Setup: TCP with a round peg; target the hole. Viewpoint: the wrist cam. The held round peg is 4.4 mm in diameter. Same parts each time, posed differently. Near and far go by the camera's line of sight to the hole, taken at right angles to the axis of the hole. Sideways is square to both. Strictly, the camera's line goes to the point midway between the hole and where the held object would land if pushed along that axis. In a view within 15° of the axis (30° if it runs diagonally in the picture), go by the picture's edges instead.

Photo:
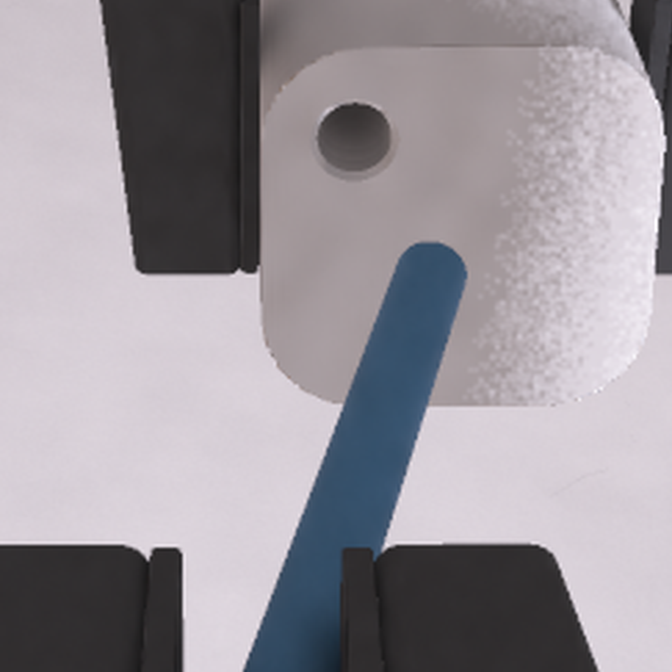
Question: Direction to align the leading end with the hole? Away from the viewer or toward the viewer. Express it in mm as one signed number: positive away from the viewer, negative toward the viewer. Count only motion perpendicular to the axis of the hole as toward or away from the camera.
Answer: +1
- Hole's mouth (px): (354, 140)
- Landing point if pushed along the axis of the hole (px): (410, 123)
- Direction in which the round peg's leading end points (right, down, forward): [0.23, -0.47, 0.85]

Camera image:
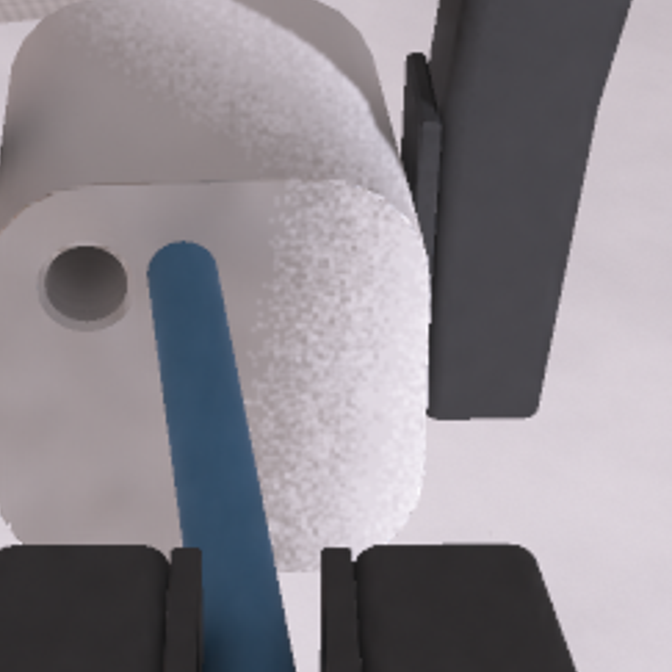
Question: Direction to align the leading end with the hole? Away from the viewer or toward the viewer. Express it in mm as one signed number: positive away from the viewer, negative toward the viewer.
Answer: +2
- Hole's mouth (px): (86, 287)
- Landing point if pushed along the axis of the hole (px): (181, 255)
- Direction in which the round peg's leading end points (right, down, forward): [-0.07, -0.47, 0.88]

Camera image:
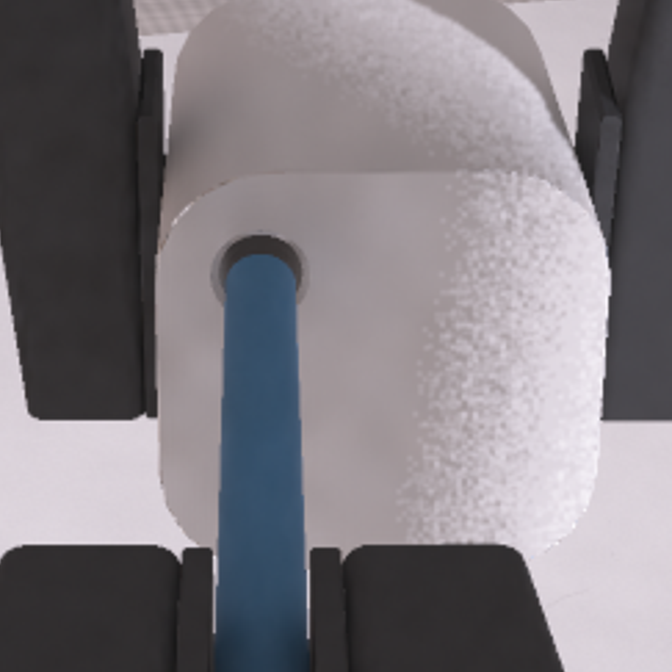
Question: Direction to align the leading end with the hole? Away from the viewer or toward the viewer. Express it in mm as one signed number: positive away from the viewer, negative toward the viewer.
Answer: 0
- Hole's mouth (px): (260, 276)
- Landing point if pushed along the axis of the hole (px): (260, 276)
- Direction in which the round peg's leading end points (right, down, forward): [0.02, -0.45, 0.89]

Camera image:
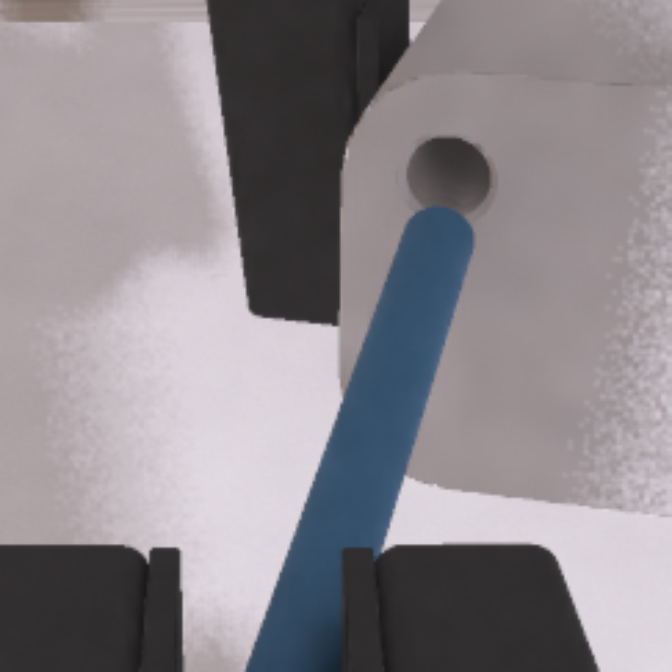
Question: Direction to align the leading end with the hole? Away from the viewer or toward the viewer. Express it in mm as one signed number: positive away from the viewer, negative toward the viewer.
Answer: -3
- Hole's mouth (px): (447, 179)
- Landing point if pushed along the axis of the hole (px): (446, 222)
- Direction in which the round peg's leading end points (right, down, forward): [0.24, -0.52, 0.82]

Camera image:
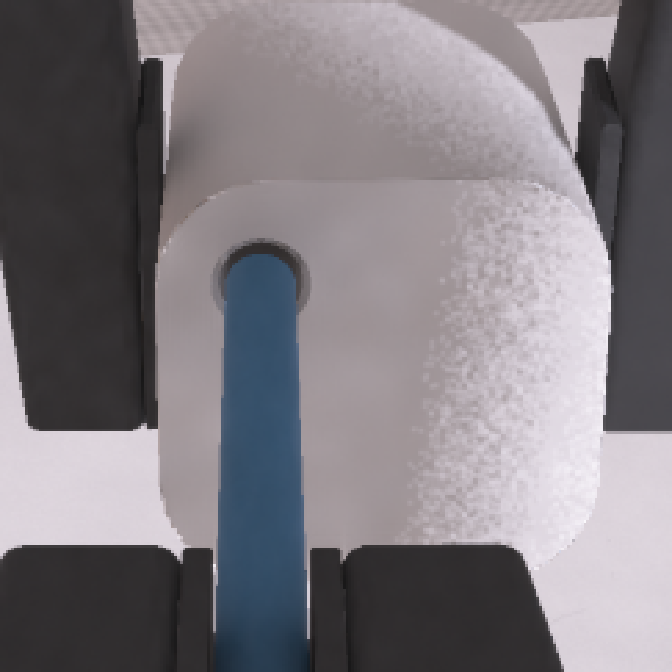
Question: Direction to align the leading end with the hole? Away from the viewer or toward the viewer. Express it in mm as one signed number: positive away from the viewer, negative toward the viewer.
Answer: 0
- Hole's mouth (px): (260, 284)
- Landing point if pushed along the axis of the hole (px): (260, 281)
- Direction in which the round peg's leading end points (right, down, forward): [0.02, -0.45, 0.89]

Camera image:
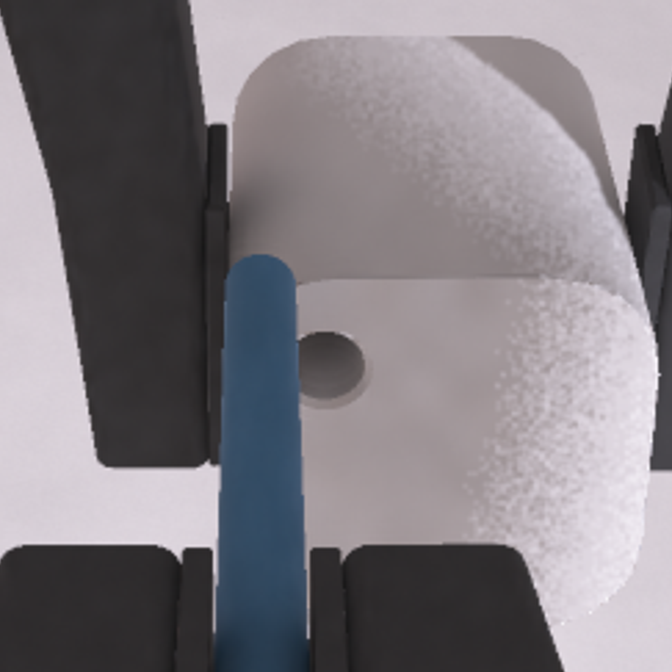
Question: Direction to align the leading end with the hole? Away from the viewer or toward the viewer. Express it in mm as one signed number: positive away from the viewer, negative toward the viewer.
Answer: +9
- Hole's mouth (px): (325, 369)
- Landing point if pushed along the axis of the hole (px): (260, 251)
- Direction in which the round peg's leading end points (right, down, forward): [0.02, -0.45, 0.89]

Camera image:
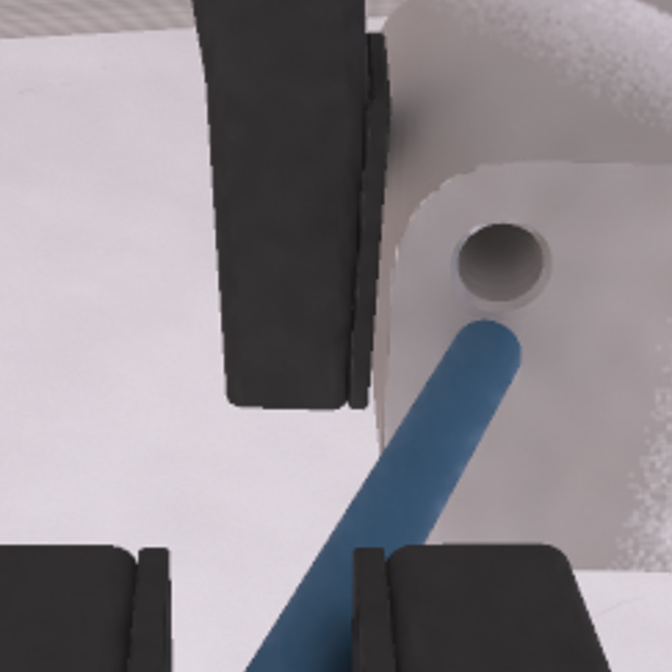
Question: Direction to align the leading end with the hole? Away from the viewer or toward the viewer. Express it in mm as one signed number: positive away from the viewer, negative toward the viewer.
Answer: -5
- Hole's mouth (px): (501, 266)
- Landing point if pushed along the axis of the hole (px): (487, 346)
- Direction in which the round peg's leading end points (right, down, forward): [0.30, -0.35, 0.89]

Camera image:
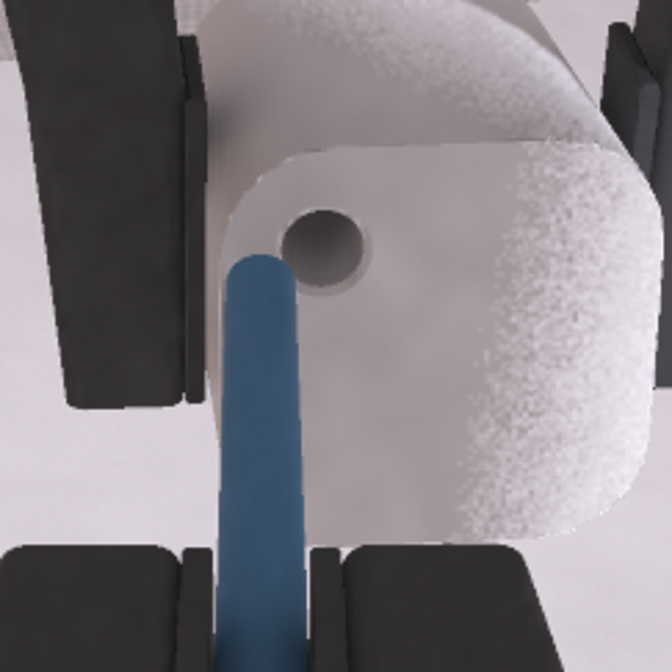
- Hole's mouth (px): (323, 251)
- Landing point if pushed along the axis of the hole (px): (256, 267)
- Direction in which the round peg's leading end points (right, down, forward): [0.02, -0.45, 0.89]
